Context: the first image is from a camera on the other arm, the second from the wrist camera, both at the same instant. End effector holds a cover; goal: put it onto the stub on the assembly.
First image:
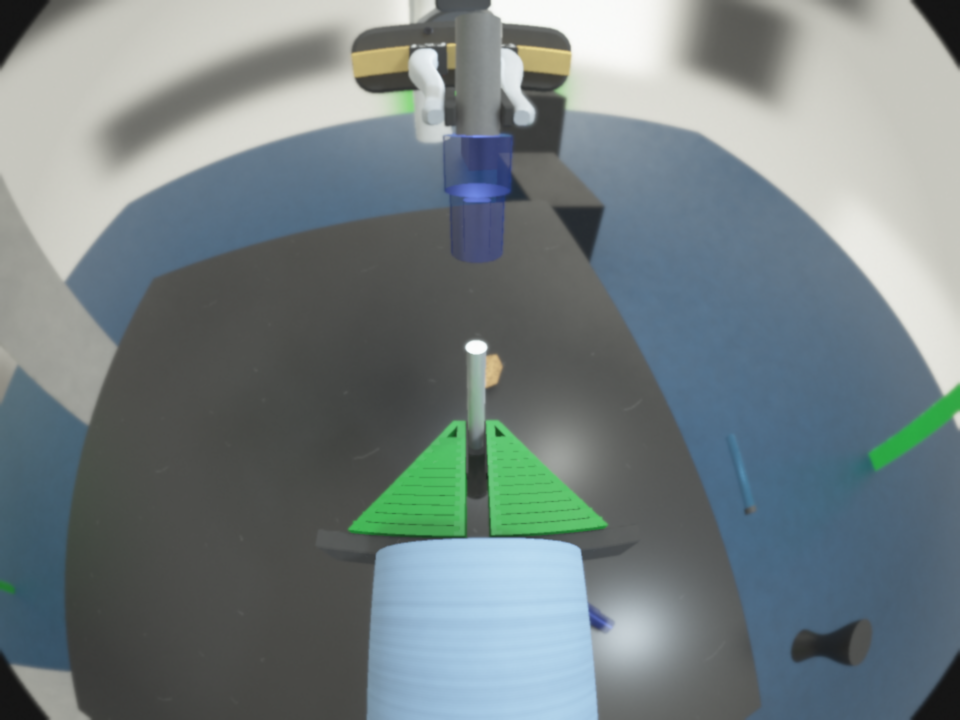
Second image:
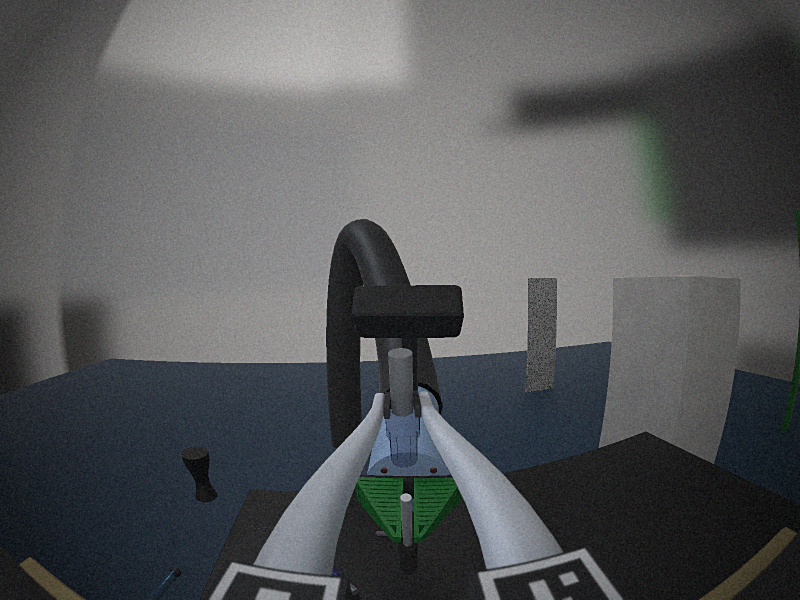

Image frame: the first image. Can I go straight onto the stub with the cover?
Yes. It's lined up and straight, so guide it straight on.
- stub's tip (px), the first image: [476, 347]
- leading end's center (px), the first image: [476, 253]
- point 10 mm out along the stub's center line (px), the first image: [476, 318]
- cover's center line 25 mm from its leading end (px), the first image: [477, 151]
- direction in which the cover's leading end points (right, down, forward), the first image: [-0.01, 0.76, 0.65]
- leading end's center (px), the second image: [404, 458]
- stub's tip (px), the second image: [405, 497]
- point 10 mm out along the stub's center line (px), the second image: [405, 485]
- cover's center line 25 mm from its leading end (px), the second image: [402, 417]
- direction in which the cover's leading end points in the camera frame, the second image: [0.03, 0.96, 0.28]
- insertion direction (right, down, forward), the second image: [0.03, 0.96, 0.28]
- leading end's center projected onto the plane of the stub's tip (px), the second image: [405, 497]
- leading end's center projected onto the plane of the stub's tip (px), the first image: [476, 347]
